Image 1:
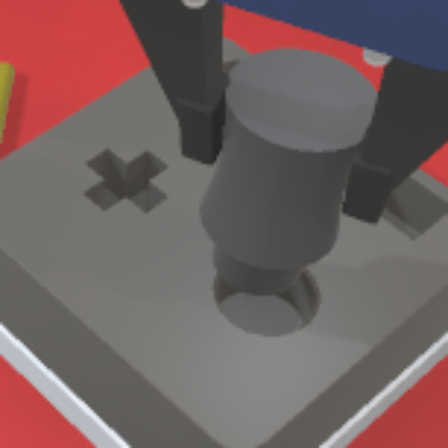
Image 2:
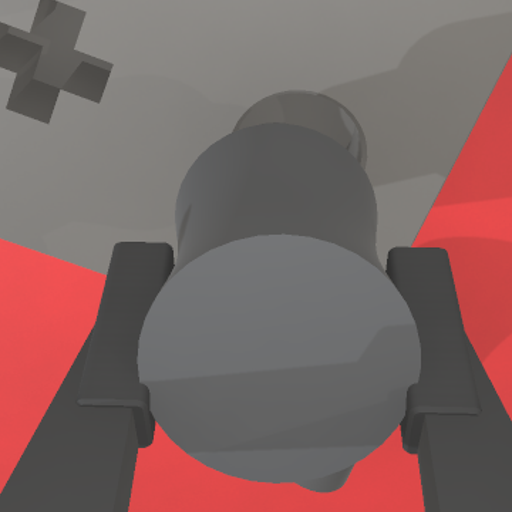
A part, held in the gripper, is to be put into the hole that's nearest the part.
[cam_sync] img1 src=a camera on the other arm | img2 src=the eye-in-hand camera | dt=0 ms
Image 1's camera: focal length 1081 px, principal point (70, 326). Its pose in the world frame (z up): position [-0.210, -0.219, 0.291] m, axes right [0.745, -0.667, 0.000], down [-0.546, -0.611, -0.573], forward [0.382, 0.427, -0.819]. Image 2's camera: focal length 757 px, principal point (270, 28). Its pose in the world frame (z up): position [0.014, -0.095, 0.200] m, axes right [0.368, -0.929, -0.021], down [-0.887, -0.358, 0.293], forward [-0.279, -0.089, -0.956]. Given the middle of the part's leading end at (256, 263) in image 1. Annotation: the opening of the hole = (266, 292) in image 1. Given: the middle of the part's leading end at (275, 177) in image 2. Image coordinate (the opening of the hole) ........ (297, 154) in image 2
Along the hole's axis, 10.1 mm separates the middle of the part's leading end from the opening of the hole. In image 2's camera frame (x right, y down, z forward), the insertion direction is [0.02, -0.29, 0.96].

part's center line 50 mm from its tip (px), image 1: (297, 118)
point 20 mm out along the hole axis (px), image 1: (278, 245)
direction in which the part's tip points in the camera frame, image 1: [-0.05, 0.62, 0.79]
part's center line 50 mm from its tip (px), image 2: (278, 333)
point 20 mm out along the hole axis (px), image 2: (299, 203)
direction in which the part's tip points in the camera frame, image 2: [0.00, -0.22, 0.98]
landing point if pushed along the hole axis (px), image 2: (276, 154)
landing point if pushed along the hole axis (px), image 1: (251, 286)
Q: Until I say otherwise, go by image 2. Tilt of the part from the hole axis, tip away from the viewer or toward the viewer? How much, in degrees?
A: away, 4.2 degrees
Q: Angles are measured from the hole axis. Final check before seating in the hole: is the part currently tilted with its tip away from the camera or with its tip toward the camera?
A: It is tilted with its tip 4.2° away from the camera.
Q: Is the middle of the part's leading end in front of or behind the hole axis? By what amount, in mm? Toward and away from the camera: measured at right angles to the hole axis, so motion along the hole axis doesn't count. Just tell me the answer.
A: 0 mm
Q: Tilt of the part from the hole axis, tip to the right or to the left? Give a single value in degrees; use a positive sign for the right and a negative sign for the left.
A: -1.3
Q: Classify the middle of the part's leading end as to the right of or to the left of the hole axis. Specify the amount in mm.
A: left, 5 mm
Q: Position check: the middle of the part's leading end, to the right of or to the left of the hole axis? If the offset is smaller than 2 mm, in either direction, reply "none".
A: left
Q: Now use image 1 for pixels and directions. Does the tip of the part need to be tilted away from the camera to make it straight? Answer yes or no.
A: yes
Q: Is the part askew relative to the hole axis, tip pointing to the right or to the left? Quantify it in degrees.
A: left, 2.0 degrees
